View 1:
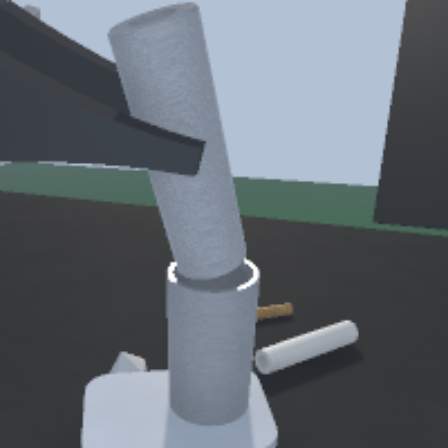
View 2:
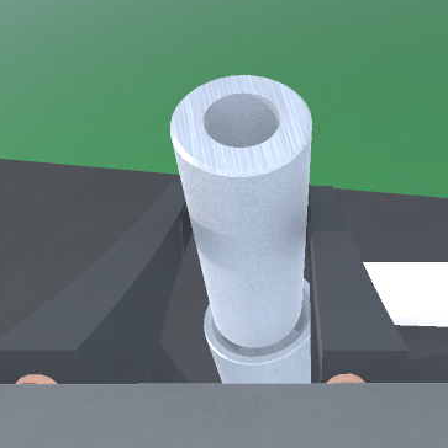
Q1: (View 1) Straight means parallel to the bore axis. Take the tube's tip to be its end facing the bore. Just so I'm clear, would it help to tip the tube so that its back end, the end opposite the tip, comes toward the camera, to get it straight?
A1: No

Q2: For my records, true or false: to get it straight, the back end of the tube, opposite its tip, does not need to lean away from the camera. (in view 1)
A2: False

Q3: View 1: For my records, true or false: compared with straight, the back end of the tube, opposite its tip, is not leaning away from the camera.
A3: True

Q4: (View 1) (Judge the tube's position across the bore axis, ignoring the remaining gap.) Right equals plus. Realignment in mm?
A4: 0.9 mm

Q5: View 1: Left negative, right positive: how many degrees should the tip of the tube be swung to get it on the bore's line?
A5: -14°

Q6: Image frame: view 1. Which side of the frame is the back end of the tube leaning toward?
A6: Left
